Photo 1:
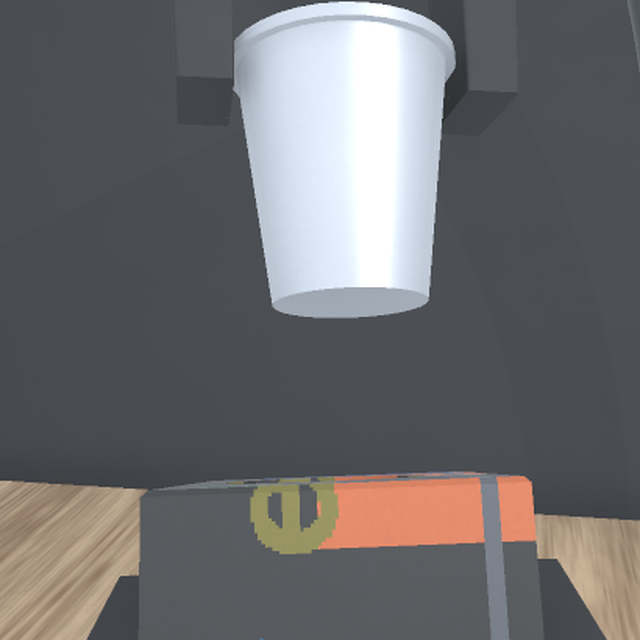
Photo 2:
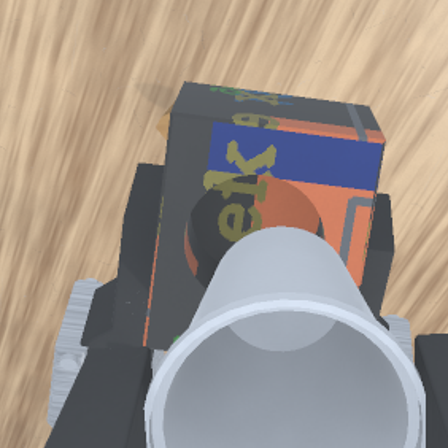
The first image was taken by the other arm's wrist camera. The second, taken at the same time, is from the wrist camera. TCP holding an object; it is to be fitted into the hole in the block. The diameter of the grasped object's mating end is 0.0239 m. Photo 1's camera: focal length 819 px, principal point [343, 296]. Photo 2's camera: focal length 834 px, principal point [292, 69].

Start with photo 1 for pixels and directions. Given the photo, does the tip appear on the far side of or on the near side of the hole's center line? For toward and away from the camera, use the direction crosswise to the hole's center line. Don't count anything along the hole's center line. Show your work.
Photo 1: tip at [350, 303], hole at [325, 479]
Photo 2: tip at [281, 291], hole at [254, 241]
Let g be the gap along the axis, d the offset away from photo 1's camera, and s the offset to the right in photo 1
s ≈ 4.7 mm
In photo 1 it looks 26.1 mm out along the axis: 1.0 g + 0.02 d = 26.1
In photo 2 it looks 8.3 mm out along the axis: 0.39 g - 0.91 d + 0.1 s = 8.3
Solving: g = 26.0 mm, d = 2.6 mm
=> Far side
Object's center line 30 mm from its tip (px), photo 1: [343, 121]
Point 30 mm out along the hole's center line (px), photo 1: [318, 276]
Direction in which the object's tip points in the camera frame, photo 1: [0.04, 0.98, -0.20]
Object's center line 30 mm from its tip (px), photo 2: [284, 389]
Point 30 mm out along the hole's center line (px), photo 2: [252, 312]
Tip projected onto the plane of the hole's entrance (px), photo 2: [279, 232]
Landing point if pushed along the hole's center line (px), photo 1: [357, 477]
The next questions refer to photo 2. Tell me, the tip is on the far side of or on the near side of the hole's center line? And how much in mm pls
Near side, 2.0 mm
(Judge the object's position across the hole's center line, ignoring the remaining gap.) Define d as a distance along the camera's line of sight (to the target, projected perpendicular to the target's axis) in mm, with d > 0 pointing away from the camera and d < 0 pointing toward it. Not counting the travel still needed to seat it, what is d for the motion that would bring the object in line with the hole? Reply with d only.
2.0
